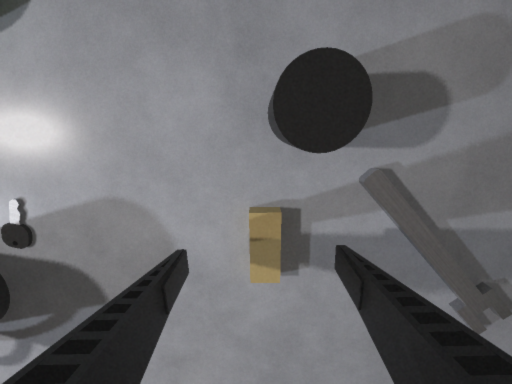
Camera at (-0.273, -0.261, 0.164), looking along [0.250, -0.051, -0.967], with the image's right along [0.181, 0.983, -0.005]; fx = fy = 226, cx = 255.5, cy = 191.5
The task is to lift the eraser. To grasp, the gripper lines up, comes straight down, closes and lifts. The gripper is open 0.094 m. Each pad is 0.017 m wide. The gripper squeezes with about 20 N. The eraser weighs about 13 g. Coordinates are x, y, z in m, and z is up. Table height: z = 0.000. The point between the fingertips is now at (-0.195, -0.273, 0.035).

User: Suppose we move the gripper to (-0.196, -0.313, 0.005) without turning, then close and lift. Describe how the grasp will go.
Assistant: A finger hits the eraser on the way in.

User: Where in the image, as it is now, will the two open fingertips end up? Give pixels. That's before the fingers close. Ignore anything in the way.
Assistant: (149, 247) and (269, 243)

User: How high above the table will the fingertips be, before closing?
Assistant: 0.005 m

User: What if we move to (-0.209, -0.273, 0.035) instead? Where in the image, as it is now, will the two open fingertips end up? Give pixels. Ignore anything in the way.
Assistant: (182, 242) and (332, 238)

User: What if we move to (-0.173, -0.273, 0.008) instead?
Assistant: (205, 267) and (326, 263)

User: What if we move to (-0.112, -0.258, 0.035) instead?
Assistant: (237, 357) and (366, 354)
